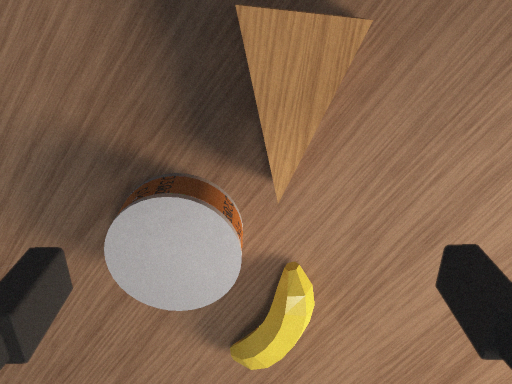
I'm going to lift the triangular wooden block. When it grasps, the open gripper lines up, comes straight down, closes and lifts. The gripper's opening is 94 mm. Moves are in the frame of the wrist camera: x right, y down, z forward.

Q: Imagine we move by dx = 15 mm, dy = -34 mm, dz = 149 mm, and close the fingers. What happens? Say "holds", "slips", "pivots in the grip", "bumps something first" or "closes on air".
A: holds

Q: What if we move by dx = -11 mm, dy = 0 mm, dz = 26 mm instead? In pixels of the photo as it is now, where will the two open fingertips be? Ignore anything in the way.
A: [72, 253] and [366, 251]

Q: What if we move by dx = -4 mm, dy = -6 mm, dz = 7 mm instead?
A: [66, 241] and [413, 239]

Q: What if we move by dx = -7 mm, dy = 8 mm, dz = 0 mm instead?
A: [41, 300] and [411, 297]

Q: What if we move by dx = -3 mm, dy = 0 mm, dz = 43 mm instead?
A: [115, 246] and [376, 244]

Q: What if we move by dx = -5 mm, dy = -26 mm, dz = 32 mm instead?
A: [100, 172] and [381, 170]

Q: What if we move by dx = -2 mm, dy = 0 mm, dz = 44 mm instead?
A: [118, 246] and [378, 244]

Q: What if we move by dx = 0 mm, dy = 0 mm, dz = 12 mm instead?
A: [88, 260] and [418, 258]
